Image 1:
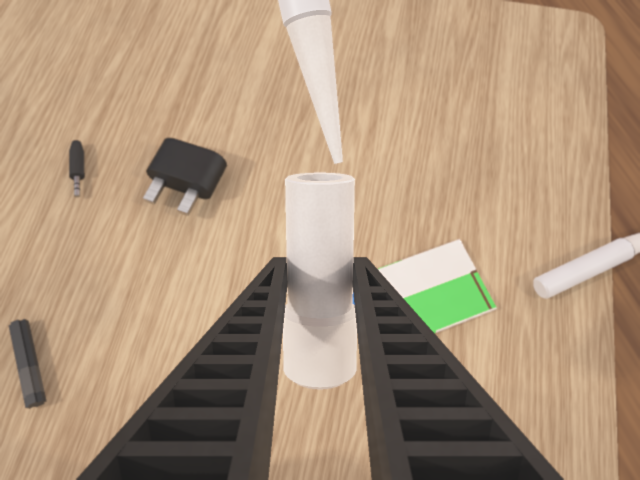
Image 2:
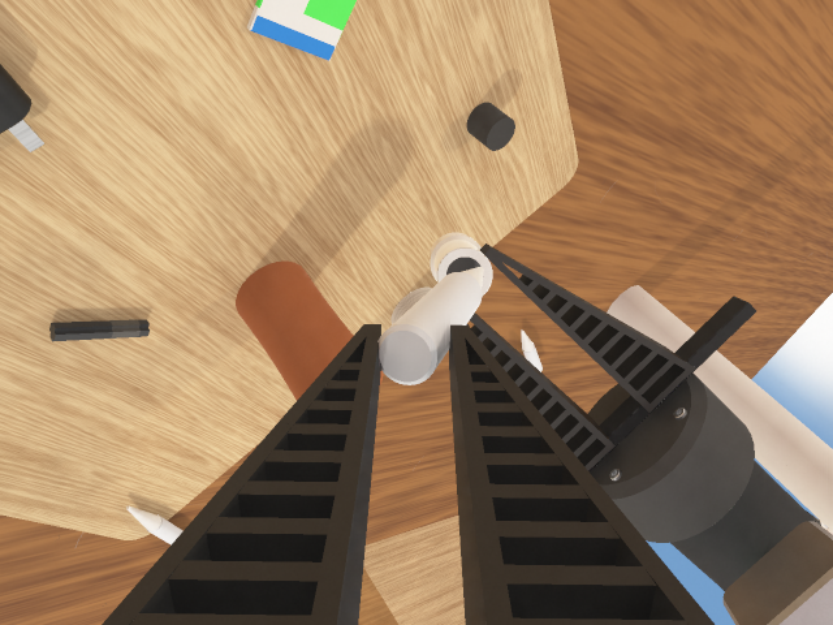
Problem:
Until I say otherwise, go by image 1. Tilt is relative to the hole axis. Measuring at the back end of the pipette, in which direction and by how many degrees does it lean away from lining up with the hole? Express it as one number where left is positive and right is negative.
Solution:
+13°
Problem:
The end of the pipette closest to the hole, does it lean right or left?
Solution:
It leans right.
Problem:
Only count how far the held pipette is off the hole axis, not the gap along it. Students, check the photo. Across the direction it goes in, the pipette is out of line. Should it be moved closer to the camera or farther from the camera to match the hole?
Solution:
Farther
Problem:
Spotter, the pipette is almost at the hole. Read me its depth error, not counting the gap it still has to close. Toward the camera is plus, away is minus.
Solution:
+1.9 mm
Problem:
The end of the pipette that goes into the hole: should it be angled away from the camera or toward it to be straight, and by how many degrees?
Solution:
Away from the camera, 8°
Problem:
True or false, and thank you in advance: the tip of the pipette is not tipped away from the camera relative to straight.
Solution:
True
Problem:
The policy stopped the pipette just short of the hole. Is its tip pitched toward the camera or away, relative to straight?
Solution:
Its tip is pitched toward the camera.
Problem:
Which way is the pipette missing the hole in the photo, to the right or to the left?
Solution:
It's missing it to the right.
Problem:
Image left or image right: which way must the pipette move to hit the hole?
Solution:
Image left
